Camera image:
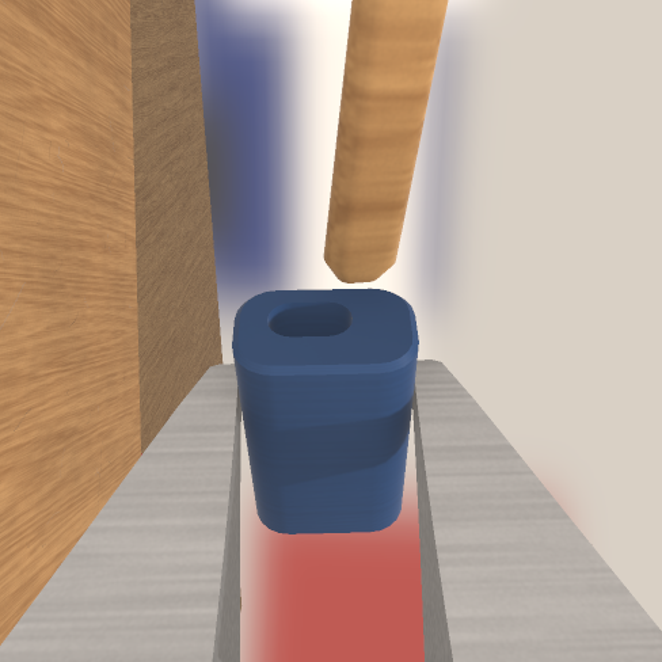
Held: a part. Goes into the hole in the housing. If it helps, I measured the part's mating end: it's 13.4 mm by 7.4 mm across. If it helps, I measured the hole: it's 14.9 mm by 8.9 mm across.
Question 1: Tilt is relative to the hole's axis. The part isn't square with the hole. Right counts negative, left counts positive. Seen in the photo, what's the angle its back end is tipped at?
-6°
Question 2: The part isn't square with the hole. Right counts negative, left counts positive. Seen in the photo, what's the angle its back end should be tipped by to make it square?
6°
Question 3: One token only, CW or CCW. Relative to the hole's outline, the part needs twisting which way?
CW
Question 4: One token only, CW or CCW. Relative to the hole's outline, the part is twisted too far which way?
CCW
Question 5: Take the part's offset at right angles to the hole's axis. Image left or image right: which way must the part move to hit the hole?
Image left
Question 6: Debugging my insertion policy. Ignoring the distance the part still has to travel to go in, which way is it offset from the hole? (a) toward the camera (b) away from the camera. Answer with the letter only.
b
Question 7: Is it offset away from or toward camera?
Away
